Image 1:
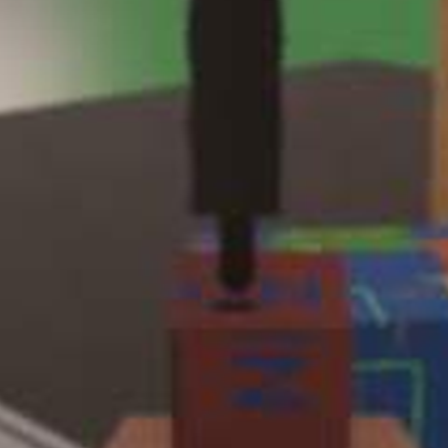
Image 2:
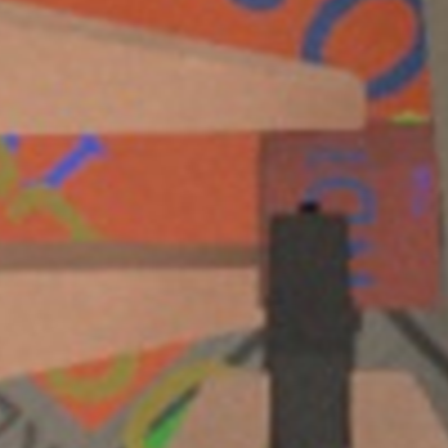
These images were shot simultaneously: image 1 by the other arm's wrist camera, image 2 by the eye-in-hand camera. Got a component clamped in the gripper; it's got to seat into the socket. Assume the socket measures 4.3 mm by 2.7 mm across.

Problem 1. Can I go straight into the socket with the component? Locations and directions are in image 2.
Yes. It's lined up and straight, so guide it straight in.

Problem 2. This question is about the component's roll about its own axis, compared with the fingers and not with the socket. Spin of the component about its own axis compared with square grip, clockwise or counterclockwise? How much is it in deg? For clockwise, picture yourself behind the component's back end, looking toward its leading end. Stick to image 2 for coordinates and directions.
Hard to tell from this view: somewhere between 20° clockwise and 14° counterclockwise. I'd look again from closer, or from another side.

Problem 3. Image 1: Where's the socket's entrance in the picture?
[235, 305]

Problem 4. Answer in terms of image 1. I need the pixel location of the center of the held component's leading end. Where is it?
[237, 291]

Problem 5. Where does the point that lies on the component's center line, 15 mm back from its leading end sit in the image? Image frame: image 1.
[236, 153]

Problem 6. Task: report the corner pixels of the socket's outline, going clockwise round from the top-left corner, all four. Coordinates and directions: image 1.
[215, 300], [256, 300], [256, 311], [214, 311]

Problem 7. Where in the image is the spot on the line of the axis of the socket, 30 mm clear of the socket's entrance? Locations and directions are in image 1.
[234, 22]

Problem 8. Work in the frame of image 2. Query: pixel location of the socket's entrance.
[309, 218]

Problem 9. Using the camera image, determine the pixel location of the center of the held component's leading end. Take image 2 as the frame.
[308, 224]

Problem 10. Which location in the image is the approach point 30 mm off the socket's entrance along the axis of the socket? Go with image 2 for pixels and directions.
[309, 308]

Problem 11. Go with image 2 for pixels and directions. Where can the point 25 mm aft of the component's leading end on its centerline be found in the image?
[309, 298]

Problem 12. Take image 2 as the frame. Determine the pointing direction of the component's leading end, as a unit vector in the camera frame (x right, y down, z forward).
[-0.03, -0.28, 0.96]

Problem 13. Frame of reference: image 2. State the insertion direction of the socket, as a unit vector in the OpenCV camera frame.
[-0.03, -0.28, 0.96]

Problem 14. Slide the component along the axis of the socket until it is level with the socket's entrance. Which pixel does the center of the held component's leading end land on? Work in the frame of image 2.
[308, 219]

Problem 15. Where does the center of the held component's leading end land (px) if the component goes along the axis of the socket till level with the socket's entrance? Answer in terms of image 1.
[237, 306]

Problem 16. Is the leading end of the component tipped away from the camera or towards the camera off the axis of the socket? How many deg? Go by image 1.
0°
